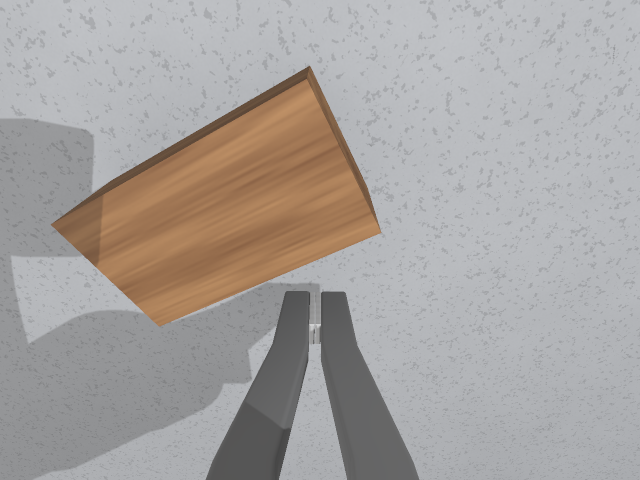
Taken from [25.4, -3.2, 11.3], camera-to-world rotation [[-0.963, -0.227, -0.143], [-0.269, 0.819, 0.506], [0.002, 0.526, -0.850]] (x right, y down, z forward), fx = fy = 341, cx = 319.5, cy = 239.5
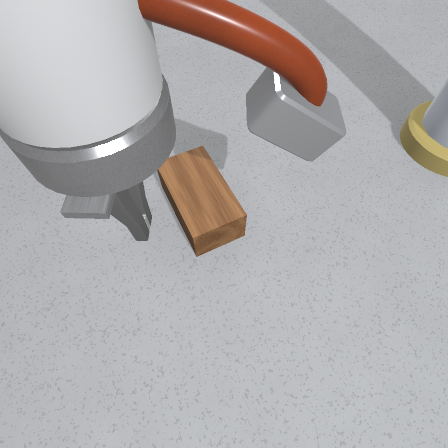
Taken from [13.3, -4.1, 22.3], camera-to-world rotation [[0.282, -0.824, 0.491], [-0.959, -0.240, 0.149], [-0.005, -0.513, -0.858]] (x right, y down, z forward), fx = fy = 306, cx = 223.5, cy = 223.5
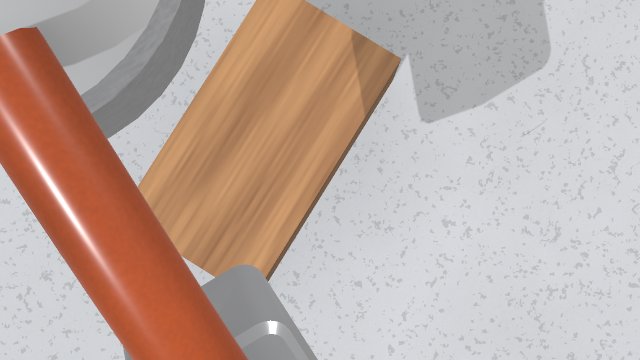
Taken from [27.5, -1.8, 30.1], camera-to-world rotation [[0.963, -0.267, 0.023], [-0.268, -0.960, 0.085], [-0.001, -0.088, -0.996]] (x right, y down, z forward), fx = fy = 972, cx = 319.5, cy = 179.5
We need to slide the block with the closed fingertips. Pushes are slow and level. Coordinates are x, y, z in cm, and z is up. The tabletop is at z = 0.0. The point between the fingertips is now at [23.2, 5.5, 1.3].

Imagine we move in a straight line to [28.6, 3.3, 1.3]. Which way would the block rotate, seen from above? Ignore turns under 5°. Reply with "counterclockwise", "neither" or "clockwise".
clockwise

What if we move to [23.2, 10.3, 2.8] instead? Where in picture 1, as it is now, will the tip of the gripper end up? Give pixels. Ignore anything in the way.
[285, 408]
